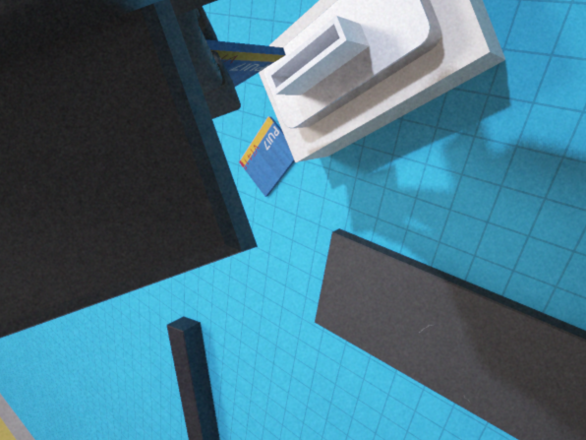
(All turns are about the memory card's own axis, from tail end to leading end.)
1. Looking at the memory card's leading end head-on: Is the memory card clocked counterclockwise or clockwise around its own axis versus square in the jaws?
counterclockwise

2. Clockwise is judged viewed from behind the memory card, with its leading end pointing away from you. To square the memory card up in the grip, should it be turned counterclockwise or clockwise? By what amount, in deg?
counterclockwise, 6°

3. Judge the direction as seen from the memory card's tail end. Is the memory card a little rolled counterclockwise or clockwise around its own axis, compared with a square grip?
clockwise
